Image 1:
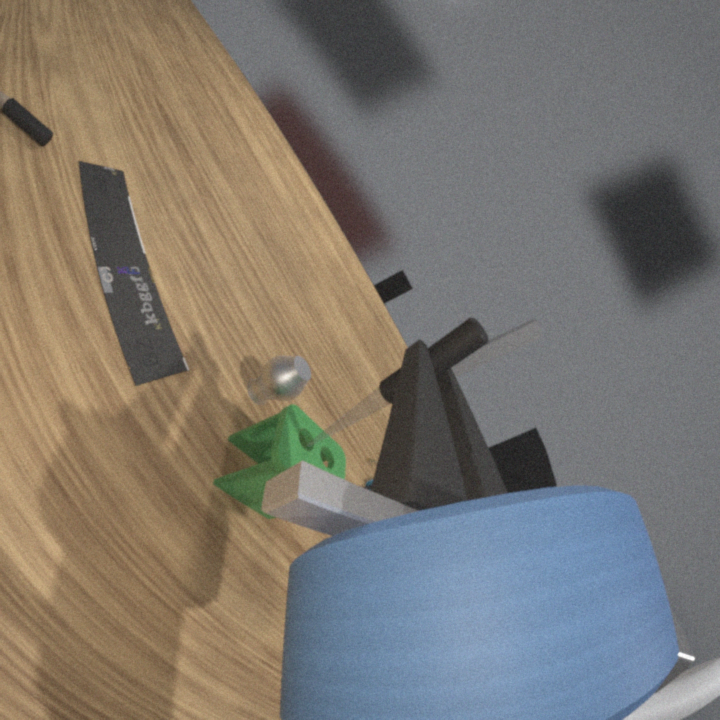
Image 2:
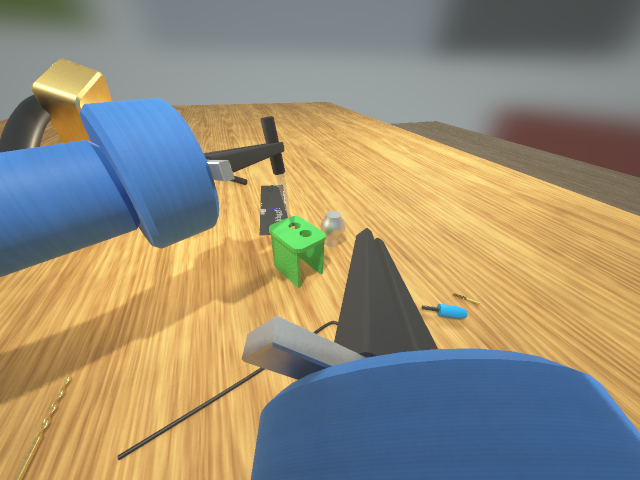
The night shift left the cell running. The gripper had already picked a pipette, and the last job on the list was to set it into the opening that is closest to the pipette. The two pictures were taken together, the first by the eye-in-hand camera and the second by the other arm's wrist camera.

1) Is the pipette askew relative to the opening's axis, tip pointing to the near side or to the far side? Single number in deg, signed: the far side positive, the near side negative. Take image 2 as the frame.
-10.0

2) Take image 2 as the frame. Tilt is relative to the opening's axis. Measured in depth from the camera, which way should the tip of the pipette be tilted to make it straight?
Away from the camera

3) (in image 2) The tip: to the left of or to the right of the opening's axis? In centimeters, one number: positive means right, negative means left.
-0.30

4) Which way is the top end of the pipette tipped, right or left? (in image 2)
It's tipped left.

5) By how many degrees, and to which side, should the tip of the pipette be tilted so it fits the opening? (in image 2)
9.0° to the left

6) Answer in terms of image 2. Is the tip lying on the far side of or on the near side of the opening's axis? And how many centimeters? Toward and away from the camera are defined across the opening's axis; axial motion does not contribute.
Near side, 0.23 cm

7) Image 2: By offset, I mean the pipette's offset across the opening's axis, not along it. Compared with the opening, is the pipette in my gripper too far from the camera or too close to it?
It's too close to the camera.
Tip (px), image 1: (308, 445)
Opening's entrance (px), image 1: (306, 439)
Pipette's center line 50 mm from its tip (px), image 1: (389, 391)
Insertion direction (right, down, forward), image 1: [-0.84, 0.41, 0.34]
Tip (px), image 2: (291, 225)
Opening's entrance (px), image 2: (294, 225)
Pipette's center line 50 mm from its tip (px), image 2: (279, 171)
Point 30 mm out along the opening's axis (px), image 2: (293, 196)
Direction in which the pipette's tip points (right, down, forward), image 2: [0.15, 0.88, 0.46]
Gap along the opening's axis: 0.17 cm
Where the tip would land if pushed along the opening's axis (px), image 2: (291, 227)
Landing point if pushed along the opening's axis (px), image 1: (305, 446)

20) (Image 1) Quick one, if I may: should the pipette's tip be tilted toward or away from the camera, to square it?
Toward

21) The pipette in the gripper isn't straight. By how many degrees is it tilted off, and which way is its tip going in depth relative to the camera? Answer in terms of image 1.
10.5°, tip away from the camera

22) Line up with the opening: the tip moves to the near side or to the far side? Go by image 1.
Far side

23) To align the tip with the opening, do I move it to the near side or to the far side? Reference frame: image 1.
Far side
